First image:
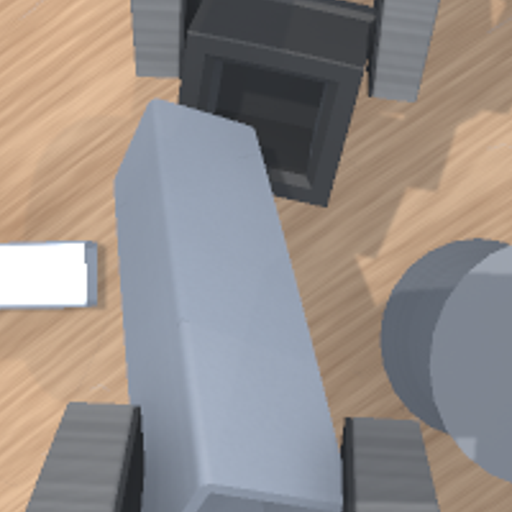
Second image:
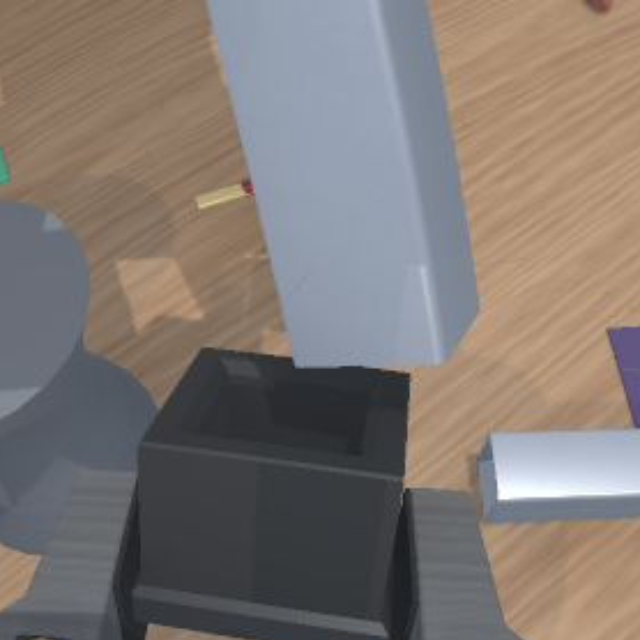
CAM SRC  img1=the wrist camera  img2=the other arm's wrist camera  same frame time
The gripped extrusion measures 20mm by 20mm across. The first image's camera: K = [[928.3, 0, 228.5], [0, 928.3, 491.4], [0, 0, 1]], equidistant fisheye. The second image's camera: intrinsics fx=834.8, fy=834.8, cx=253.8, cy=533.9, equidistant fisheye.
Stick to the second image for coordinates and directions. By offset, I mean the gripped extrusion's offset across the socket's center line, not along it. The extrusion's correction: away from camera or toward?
Toward the camera.
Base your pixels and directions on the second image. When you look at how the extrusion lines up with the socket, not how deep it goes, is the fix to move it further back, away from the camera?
No
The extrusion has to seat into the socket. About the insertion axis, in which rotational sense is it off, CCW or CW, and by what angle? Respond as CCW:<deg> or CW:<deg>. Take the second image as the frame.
CW:16
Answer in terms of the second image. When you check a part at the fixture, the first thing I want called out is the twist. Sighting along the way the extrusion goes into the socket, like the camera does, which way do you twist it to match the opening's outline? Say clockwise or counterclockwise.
counterclockwise
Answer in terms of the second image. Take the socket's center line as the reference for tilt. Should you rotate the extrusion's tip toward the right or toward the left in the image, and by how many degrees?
Toward the left, 16°
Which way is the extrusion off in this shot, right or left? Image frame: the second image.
It's off to the right.
